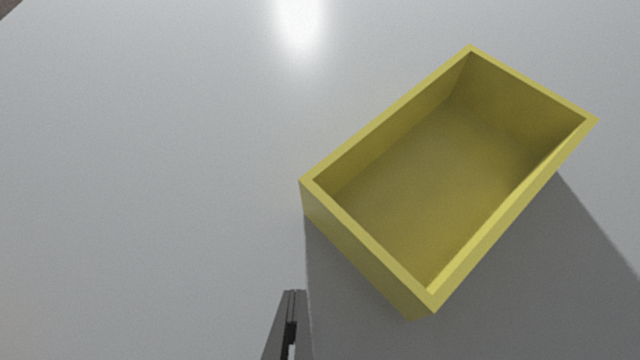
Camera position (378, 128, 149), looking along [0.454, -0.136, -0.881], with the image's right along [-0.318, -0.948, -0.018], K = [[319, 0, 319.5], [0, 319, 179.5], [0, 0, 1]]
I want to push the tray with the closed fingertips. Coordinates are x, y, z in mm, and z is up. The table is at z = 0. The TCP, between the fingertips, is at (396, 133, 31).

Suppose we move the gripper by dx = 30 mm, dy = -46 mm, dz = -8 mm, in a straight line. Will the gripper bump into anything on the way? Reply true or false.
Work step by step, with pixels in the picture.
Path of the gripper's tip: (296, 299) to (380, 195)
Height above the table: 31 mm to 24 mm
After 27 mm, a finger hits the tray at (350, 234).
Answer: true
